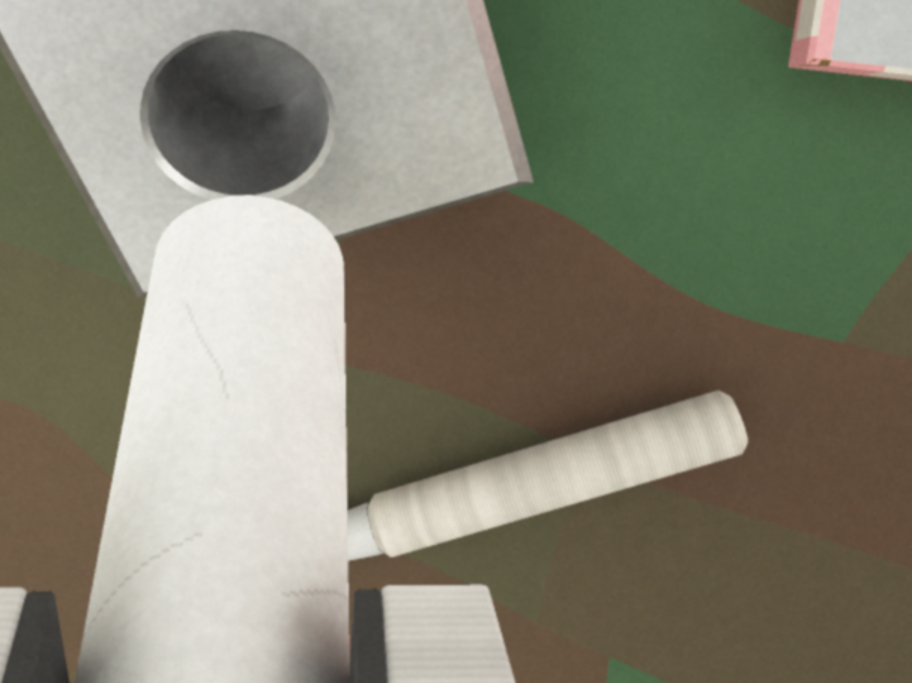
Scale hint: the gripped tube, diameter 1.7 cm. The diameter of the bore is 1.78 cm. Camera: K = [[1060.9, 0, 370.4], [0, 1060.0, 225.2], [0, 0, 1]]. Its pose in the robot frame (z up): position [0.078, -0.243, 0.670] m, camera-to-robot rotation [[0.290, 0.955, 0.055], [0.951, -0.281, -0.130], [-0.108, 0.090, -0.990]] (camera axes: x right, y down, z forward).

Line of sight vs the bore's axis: 27.3 deg

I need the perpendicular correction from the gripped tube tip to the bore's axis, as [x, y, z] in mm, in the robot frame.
[-6.7, 1.0, 3.7]
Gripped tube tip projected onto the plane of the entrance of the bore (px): x=256, y=187

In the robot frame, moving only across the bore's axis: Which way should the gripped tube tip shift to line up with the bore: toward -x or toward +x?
-x

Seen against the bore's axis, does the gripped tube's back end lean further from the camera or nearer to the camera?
Further
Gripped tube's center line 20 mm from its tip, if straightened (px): x=235, y=422

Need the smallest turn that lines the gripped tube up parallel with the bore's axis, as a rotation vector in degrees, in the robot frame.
[-3, -7, 2]

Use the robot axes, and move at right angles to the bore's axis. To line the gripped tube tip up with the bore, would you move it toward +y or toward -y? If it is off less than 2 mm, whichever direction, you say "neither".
neither

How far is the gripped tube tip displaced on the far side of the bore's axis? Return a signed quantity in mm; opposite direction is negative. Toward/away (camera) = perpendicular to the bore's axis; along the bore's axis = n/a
7

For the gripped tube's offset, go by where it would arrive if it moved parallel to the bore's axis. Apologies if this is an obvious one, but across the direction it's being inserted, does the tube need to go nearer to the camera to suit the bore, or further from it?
nearer

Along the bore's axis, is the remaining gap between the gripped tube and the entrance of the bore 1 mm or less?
No
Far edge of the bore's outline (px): x=230, y=198

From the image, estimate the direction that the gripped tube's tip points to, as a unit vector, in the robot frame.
[-0.58, 0.06, -0.81]
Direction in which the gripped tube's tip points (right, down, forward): [-0.03, -0.65, 0.76]
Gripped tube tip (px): x=249, y=269

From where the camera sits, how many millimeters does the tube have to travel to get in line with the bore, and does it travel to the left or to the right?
3 mm, to the left

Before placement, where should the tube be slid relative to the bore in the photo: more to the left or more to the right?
It should be slid more to the left.
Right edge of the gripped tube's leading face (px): x=342, y=278
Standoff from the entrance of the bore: 14 mm
